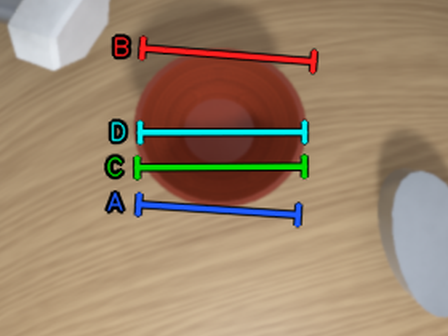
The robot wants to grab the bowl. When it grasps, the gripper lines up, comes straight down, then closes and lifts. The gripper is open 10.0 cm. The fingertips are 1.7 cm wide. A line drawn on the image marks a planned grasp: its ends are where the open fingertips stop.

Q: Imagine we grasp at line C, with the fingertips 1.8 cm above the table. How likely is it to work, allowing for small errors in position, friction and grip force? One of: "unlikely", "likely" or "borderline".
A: likely
